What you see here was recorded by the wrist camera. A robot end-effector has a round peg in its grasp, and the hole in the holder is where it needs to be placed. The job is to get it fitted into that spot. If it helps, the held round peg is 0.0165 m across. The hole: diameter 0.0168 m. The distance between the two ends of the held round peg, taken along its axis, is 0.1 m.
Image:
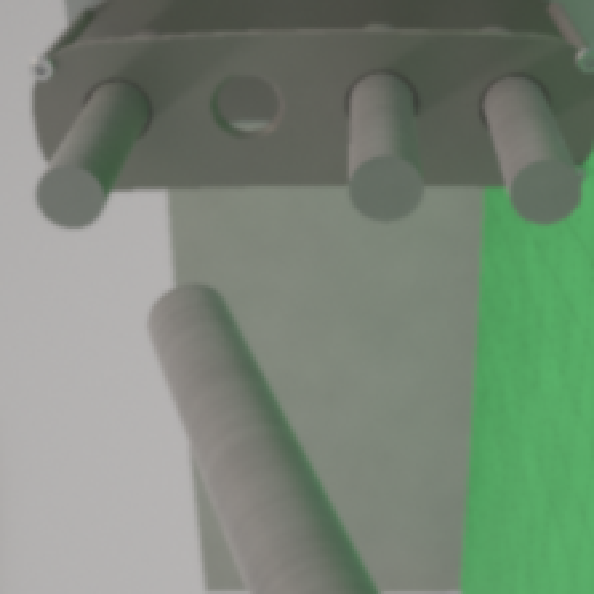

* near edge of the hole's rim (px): (255, 78)
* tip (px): (188, 320)
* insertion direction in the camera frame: [0.00, -0.69, 0.72]
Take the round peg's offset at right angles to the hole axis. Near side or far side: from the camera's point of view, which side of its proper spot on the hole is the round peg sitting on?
Far side
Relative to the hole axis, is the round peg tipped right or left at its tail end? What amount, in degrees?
20° right
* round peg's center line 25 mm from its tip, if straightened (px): (168, 401)
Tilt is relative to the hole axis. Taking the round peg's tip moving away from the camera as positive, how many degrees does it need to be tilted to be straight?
-8°
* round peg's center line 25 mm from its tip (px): (220, 393)
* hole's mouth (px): (247, 105)
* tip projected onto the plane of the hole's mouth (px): (237, 135)
